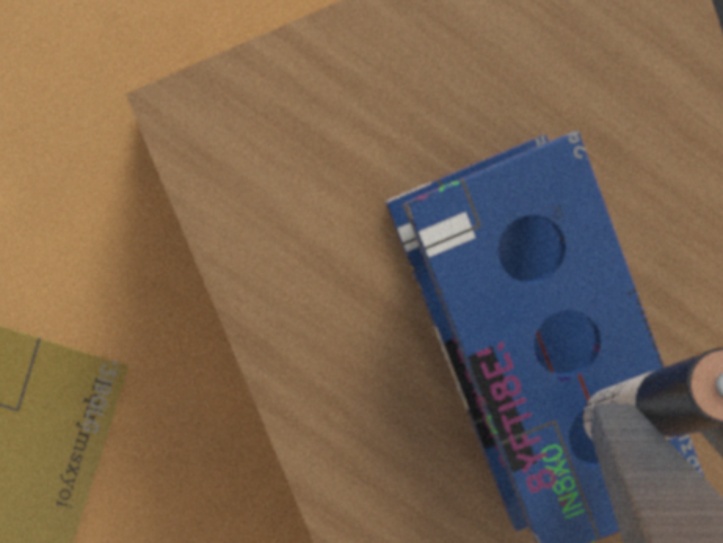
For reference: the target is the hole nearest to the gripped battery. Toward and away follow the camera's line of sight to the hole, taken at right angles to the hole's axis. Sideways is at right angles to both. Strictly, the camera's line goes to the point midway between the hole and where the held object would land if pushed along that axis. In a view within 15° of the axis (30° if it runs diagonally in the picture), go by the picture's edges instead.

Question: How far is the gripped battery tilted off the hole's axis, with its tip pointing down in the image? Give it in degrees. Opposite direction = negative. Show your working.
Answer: Tip at (613, 419)
30 mm back along its center line: (684, 398)
If it were straight, that would be at (685, 459)
The difference has a component of 52.9 px up in the image
At about 6.99 px/mm, that's 52.9 / 6.99 = 7.6 mm
Its back end leans asin(7.6 / 30) = 15° that way, so its tip points down in the image
Answer: 15

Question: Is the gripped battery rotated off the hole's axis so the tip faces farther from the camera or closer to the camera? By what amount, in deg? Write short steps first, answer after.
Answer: Tip at (613, 419)
30 mm back along its center line: (684, 398)
If it were straight, that would be at (685, 459)
The difference has a component of 29.8 px closer to the camera
At about 6.65 px/mm, that's 29.8 / 6.65 = 4.5 mm
Its back end leans asin(4.5 / 30) = 9° that way, so its tip points farther from the camera
Answer: farther, 9°

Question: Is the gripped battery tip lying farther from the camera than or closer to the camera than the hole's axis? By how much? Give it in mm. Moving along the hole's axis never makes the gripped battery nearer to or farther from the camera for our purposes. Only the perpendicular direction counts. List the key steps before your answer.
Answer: Tip at (613, 419), hole at (602, 435)
Gap along the axis ≈ 9.8 mm
Pushed straight in, it lands at (594, 408)
Its miss has a component of 20.9 px closer to the camera
Scale that way ≈ 5.46 px/mm
Offset = 20.9 / 5.46 = 3.8 mm
Answer: closer, 3.8 mm
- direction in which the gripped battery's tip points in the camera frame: [0.01, 0.14, 0.99]
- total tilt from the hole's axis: 17°
